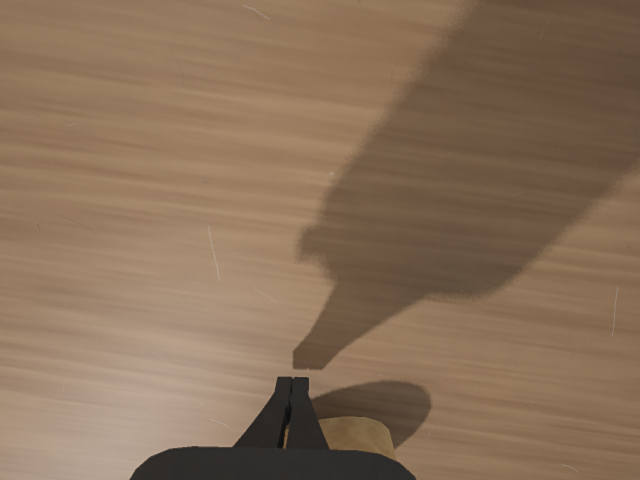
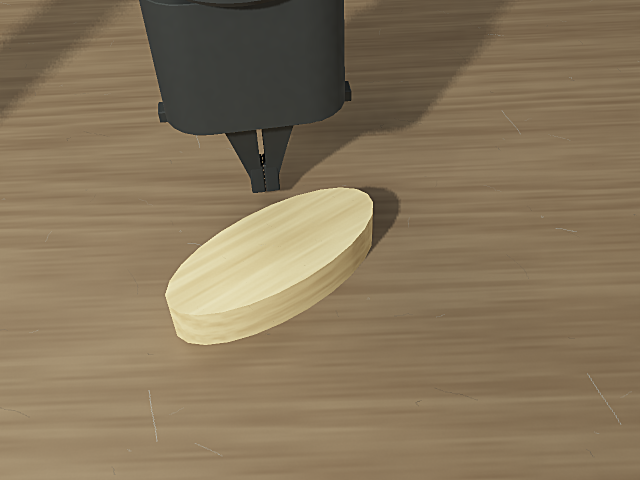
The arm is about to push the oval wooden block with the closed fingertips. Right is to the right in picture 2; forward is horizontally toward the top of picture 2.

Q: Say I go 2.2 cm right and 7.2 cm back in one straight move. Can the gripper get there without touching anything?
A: No
